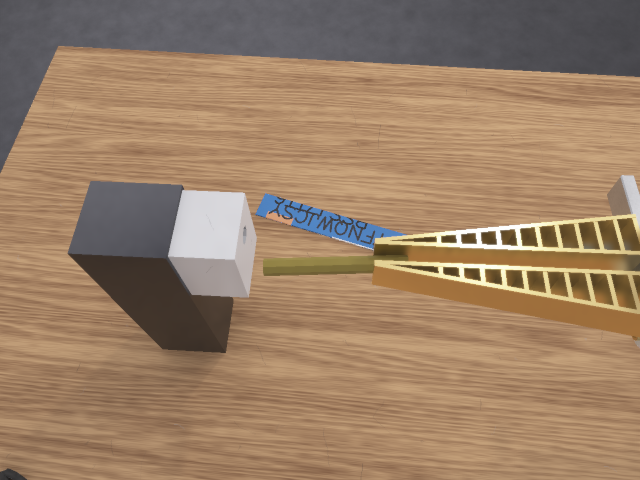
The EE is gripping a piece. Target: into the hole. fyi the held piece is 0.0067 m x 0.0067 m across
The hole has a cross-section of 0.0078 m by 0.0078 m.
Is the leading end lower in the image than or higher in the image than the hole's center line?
lower
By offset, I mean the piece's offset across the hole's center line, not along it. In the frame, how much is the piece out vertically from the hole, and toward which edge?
13.2 mm, toward the bottom edge
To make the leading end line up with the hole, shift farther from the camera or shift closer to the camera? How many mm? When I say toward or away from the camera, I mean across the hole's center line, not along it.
Hard to tell from this view: probably between 5.0 mm farther and 15.0 mm farther. A closer look or another angle would help.
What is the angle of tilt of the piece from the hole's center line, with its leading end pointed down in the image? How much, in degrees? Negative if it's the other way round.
4
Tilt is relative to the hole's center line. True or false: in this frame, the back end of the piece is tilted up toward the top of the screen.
True
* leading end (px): (263, 267)
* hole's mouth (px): (244, 235)
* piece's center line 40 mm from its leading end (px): (360, 264)
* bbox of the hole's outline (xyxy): [242, 226, 246, 244]
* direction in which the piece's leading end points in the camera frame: [-1.00, 0.03, 0.01]
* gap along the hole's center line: 10.8 mm
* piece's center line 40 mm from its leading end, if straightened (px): (360, 272)
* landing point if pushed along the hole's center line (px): (238, 266)
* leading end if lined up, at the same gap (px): (269, 236)
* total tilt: 5 degrees
